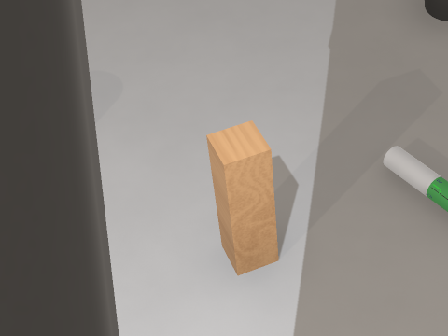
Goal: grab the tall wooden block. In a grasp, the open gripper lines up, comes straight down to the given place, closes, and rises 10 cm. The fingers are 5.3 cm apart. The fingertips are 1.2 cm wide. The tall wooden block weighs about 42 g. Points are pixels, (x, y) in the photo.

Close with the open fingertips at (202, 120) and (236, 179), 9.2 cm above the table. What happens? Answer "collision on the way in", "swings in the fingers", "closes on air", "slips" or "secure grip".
secure grip
